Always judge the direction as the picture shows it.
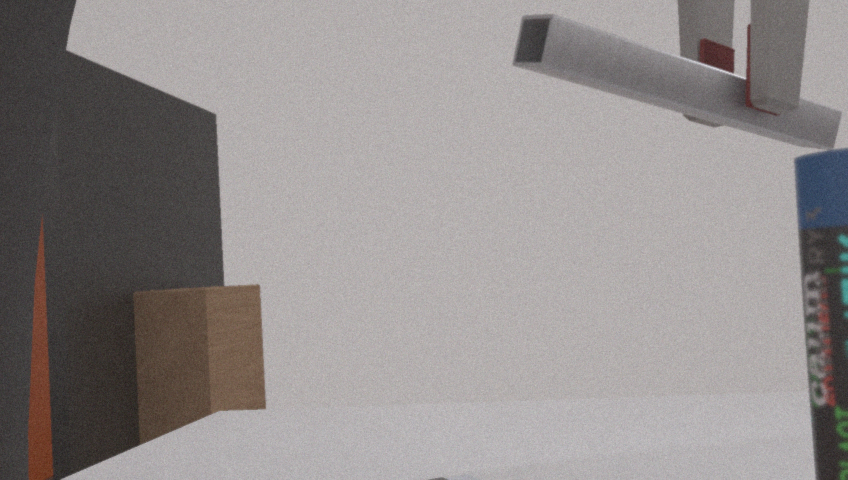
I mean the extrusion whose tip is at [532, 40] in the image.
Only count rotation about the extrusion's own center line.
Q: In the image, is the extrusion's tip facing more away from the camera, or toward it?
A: Toward
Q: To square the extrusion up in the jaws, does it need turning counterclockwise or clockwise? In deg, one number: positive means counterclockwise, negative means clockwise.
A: 14.2
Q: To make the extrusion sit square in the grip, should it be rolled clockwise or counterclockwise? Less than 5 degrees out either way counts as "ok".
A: Counterclockwise
